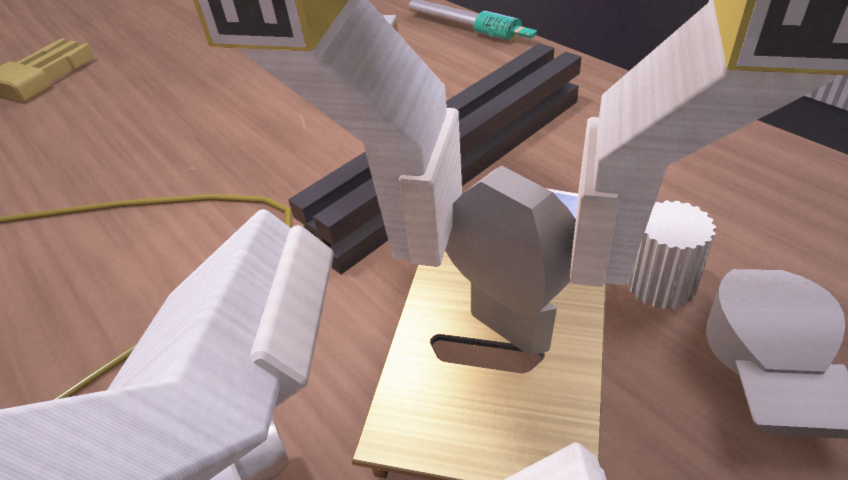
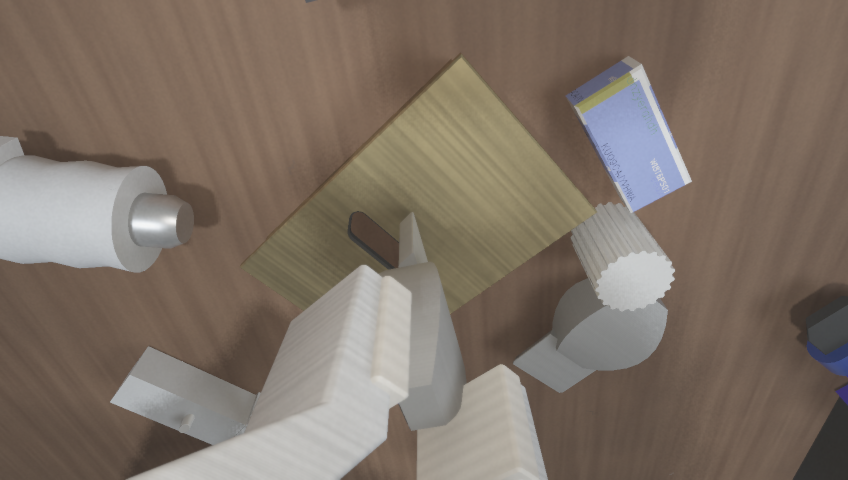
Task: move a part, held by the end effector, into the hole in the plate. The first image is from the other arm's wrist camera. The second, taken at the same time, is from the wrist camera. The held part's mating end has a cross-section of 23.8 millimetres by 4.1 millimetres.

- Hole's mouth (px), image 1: [484, 353]
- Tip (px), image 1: [504, 330]
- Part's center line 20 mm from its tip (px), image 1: [509, 275]
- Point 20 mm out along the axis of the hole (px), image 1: [482, 298]
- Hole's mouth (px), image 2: [388, 251]
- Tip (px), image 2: [416, 249]
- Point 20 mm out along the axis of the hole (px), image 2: [382, 303]
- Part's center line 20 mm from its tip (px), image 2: [418, 305]
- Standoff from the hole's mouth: 1.7 mm
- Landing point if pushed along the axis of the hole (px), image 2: [416, 246]
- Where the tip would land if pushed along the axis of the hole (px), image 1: [504, 334]

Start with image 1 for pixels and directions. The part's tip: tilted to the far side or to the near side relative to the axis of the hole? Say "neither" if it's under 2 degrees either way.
neither

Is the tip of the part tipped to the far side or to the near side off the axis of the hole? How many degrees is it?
1 degree to the far side

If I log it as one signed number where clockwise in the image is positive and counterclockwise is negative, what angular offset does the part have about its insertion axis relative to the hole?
30°

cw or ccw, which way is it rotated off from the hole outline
cw

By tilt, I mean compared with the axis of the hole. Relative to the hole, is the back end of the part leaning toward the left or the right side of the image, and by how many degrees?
Toward the right side, 3 degrees

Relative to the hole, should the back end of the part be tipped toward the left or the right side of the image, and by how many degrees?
Toward the left side, 3 degrees

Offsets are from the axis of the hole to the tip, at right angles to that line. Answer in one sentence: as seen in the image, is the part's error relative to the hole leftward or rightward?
Its error is rightward.

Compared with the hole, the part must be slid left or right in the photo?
Left

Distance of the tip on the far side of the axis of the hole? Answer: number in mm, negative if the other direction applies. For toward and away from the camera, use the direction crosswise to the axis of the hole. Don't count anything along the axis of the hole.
5.8

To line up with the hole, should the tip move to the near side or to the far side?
Near side

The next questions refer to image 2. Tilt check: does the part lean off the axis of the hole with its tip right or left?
Left
